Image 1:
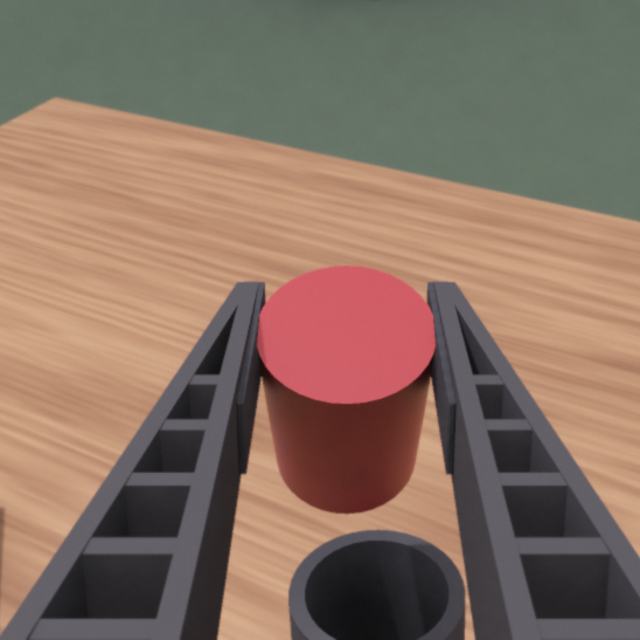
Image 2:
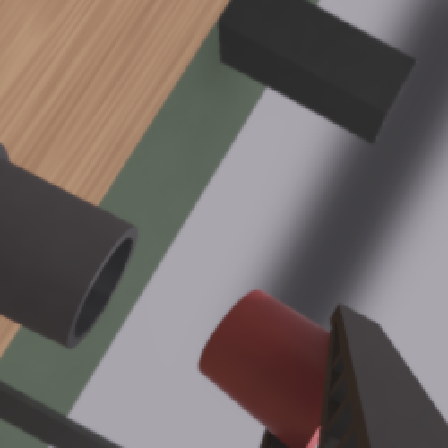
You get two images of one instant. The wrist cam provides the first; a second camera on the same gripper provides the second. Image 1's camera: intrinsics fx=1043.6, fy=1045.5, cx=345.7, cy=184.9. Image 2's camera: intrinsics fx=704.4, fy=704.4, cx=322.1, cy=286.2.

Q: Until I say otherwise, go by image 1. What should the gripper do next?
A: Tilt the held plug's back end 17.9° farther from the camera, pivoting on its leading end. Shift the held plug 3.4 mm right. Then guide it straight in.
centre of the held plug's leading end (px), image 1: (346, 451)
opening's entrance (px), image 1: (376, 591)
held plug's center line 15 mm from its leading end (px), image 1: (346, 378)
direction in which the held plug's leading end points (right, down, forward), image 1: [0.00, 0.76, 0.65]
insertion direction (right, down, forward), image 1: [0.03, 0.92, 0.39]
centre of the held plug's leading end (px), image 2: (231, 331)
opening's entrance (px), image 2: (104, 287)
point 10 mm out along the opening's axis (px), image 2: (155, 313)
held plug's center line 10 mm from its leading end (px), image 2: (275, 363)
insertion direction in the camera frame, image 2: [-0.88, -0.46, -0.09]
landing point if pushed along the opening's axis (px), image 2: (111, 270)
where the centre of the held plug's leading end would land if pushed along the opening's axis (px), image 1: (352, 590)

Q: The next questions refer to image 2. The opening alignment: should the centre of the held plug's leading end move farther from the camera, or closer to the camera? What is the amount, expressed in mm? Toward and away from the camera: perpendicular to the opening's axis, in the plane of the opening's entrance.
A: 1.2 mm farther

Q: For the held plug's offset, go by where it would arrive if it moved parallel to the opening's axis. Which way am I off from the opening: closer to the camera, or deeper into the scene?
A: Closer to the camera.

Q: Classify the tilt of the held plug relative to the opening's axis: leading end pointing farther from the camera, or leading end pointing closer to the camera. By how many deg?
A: 15.7° farther

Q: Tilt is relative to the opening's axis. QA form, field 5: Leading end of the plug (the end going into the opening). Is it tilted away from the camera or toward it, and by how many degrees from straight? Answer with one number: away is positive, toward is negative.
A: 15.7°
